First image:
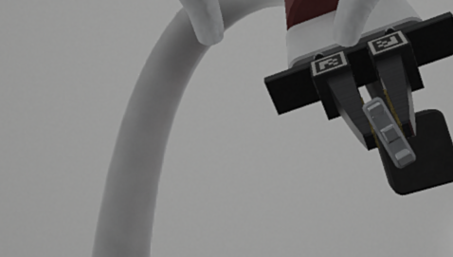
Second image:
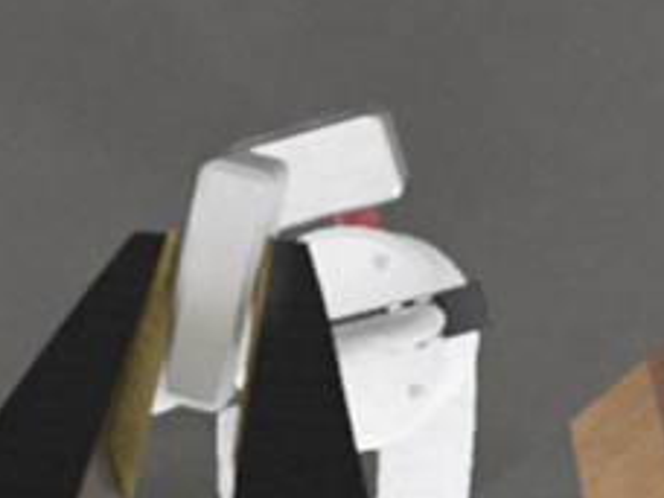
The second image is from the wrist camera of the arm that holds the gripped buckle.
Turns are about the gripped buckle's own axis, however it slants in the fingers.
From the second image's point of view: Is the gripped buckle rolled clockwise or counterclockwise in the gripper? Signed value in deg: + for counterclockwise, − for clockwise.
-11
